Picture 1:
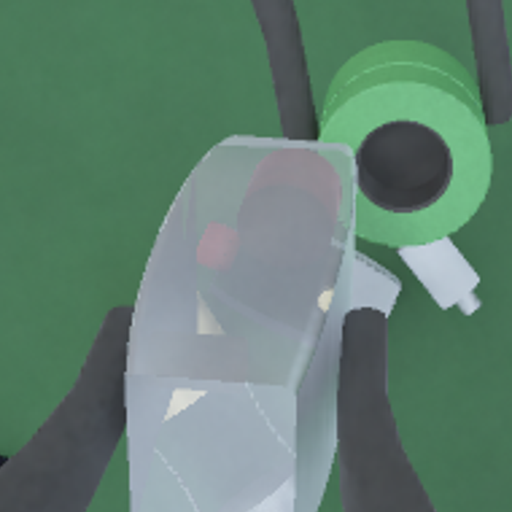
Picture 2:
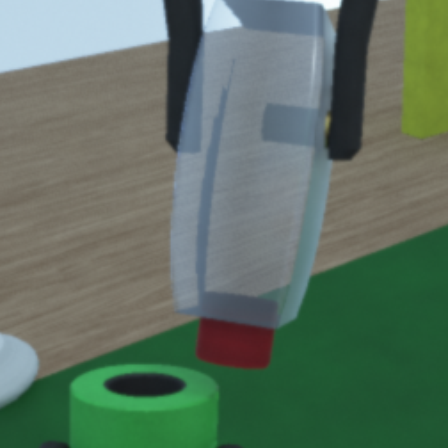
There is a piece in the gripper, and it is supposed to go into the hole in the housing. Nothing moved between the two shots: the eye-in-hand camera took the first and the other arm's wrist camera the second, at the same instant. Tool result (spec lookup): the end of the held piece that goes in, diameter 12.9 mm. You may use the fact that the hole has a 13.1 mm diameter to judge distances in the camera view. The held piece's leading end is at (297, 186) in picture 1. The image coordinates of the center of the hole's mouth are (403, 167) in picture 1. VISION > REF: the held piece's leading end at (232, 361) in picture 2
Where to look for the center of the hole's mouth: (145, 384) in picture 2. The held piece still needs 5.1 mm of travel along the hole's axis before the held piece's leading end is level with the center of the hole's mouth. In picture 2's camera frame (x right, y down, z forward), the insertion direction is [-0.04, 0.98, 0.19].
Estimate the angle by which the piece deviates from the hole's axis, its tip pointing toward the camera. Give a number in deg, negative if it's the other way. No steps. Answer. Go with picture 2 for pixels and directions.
7
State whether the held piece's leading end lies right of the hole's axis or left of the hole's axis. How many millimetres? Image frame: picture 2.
14.8 mm right
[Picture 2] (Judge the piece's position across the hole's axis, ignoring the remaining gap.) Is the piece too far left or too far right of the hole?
right
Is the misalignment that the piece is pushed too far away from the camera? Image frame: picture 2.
No
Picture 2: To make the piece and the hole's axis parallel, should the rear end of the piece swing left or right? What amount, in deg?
6° left
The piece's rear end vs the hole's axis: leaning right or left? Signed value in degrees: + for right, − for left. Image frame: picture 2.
6
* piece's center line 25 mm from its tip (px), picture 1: (267, 286)
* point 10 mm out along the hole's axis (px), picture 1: (403, 193)
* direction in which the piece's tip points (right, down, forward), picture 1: [0.06, -0.42, 0.90]
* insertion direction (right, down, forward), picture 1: [-0.02, -0.30, 0.96]
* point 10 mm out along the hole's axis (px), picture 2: (146, 328)
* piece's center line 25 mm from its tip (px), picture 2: (252, 215)
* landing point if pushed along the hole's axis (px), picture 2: (230, 390)
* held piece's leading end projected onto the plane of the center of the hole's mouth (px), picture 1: (299, 173)
